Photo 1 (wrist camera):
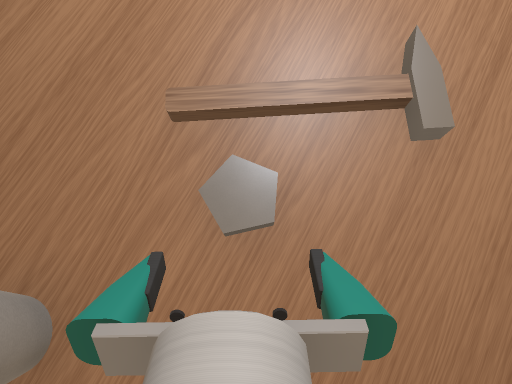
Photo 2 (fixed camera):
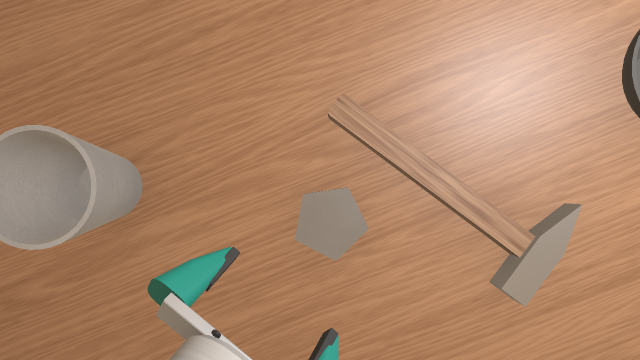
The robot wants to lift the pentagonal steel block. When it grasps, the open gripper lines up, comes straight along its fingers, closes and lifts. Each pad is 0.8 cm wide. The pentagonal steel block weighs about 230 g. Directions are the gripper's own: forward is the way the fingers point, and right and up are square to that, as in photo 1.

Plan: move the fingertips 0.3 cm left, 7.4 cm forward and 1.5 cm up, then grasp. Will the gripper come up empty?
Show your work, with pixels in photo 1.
Open fingertips: (181, 166) and (290, 164)
Their height above the table: 3.1 cm
Way in: clear.
Between the pads: nothing. They close 2.0 cm to the side of it.
Answer: Yes.

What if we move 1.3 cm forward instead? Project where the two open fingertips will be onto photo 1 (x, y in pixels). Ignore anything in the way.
(170, 243) and (305, 241)

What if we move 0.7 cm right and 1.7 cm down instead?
(184, 285) and (322, 282)

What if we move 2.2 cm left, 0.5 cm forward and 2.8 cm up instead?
(109, 205) and (262, 203)

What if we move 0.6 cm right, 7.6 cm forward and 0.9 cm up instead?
(196, 172) and (303, 170)

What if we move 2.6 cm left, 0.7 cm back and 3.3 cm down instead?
(121, 320) and (257, 317)

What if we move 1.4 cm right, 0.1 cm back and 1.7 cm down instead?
(196, 288) and (335, 285)

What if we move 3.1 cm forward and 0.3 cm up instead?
(176, 219) and (301, 217)
